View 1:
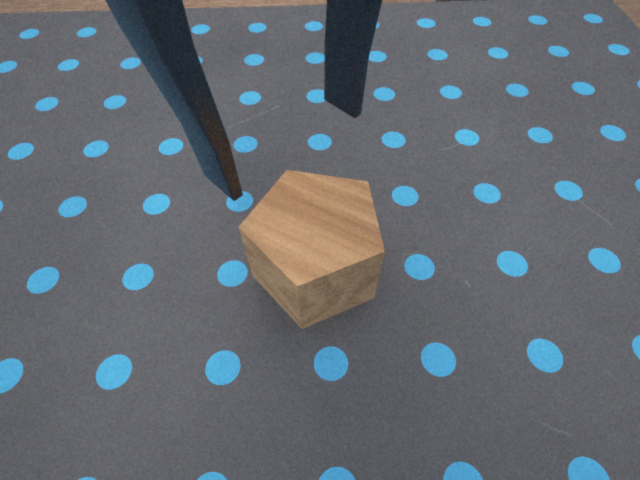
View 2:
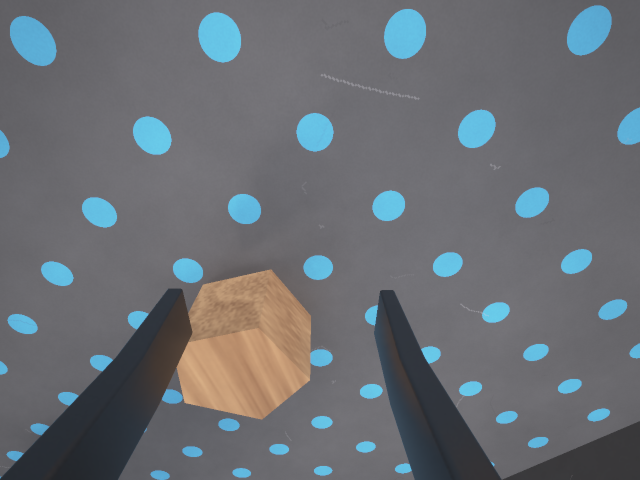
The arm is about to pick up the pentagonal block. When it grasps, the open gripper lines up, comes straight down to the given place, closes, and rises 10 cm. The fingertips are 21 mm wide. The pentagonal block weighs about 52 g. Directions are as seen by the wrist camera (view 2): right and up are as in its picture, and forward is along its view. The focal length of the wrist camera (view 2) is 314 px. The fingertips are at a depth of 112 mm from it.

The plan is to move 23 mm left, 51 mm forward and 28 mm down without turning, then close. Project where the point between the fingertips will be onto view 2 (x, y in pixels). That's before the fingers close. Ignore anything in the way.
(250, 343)

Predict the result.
It's held firmly, and lifts cleanly.

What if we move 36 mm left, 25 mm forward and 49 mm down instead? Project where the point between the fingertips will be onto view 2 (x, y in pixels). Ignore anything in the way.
(207, 411)

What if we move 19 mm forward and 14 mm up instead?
(288, 268)
